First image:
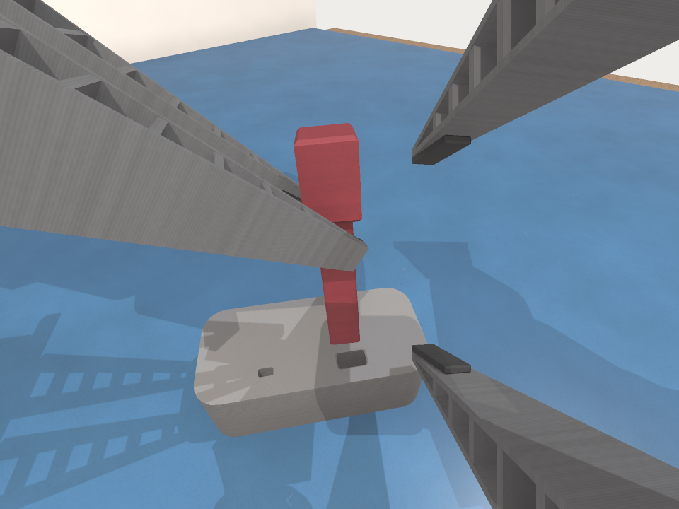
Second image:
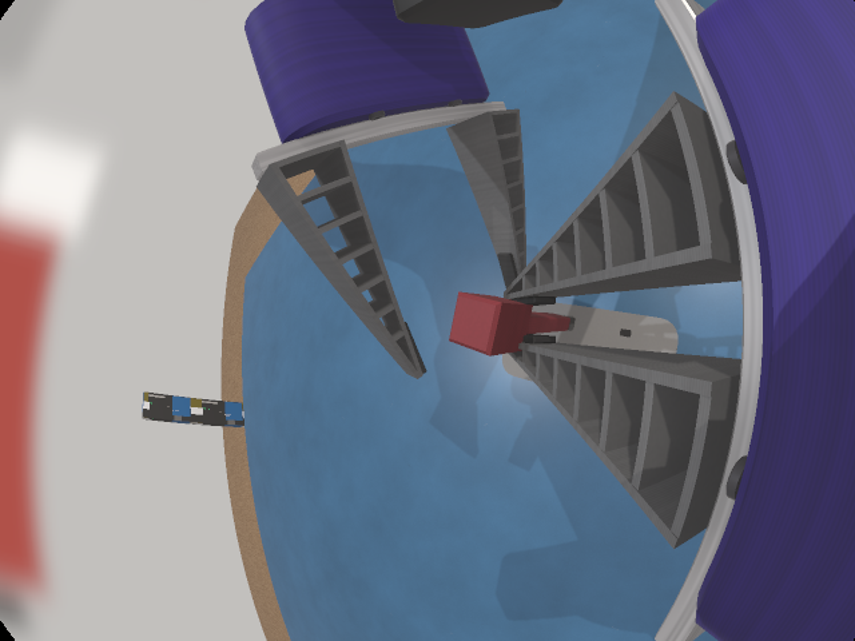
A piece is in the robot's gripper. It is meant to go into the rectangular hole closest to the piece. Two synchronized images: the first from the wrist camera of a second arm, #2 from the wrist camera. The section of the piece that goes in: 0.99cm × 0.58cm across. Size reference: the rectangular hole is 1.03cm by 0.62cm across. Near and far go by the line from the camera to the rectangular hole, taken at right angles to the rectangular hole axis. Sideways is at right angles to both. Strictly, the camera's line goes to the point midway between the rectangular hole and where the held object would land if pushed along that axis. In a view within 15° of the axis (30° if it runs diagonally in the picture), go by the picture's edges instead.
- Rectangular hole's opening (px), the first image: (351, 358)
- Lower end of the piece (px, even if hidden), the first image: (344, 337)
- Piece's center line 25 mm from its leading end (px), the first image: (339, 278)
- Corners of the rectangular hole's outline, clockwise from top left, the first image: (335, 352), (363, 348), (367, 363), (338, 368)
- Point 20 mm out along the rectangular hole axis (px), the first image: (352, 325)
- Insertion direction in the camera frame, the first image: [0.01, 0.73, 0.68]
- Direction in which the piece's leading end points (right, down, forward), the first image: [0.08, 0.84, 0.54]
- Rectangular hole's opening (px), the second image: (563, 322)
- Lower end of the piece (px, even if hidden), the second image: (559, 321)
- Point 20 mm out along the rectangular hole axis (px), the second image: (548, 313)
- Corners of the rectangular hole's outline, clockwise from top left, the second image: (555, 314), (575, 317), (572, 330), (552, 327)
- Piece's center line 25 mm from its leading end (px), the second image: (536, 322)
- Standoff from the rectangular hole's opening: 11.3 mm
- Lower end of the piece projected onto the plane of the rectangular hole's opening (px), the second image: (567, 326)
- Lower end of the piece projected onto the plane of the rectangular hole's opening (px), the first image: (344, 355)

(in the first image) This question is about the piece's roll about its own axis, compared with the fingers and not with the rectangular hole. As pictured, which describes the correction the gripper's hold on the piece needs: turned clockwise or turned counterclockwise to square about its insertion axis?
It needs to be turned counterclockwise.

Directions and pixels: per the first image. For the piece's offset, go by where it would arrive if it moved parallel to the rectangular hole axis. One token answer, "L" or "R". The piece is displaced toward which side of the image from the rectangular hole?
L

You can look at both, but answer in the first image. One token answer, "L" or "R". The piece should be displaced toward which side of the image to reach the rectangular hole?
R

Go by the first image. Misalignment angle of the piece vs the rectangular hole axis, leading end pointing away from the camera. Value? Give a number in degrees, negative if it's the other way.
-10

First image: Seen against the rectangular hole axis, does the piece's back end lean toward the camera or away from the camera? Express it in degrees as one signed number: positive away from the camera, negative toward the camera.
+10

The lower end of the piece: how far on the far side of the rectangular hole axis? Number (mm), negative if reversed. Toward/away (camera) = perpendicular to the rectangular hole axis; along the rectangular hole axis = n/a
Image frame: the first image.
+1.0

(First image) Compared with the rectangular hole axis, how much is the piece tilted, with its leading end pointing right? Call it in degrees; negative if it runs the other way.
+4

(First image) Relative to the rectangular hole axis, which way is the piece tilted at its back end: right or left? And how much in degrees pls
4 degrees left

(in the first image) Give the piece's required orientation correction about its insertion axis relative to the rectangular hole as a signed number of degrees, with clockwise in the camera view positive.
-5°
